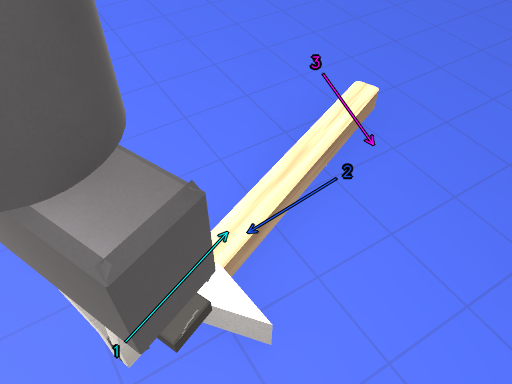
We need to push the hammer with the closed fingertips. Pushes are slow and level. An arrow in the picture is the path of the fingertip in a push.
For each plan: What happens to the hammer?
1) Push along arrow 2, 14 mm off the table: It slides, and turns counterclockwise by about 10° (seen from above).
